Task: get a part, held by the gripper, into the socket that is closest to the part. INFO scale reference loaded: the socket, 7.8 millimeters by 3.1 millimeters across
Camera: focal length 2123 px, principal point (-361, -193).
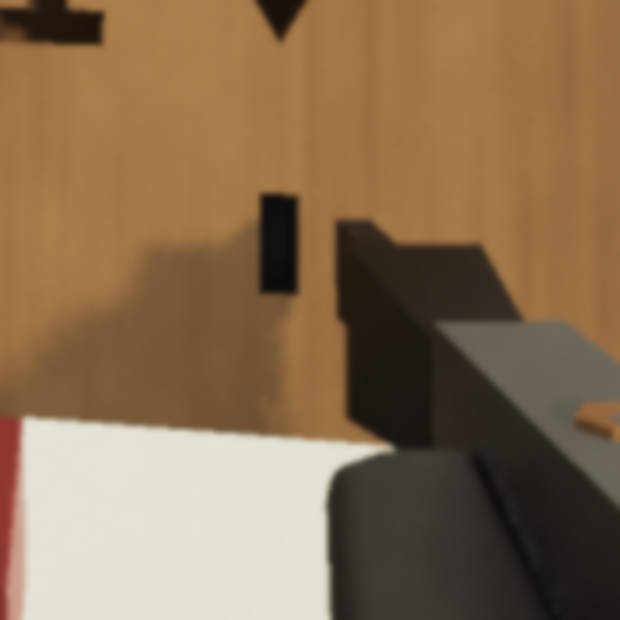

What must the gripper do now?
Swing the part's back end 9° to the left and 11° toward the top of the picture, pivoting on its tip. Roll it 2° clockwise, as seen from its back end. Move the part 4.4 mm to the left and 0.7 mm toward the top of the picture. Then guide it straight in.
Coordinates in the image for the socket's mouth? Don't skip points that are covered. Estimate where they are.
(279, 243)
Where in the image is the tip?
(351, 266)
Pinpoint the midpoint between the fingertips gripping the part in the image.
(565, 475)
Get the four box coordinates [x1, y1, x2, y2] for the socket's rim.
[258, 192, 300, 296]
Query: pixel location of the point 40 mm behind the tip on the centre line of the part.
(545, 471)
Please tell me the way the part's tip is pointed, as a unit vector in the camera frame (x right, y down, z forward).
[0.07, -0.06, 1.00]
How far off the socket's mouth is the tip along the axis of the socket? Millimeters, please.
Unclear when looking along the axis: about 8 to 27 mm. A look from the side would help.
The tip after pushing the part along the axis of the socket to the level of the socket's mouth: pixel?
(339, 253)
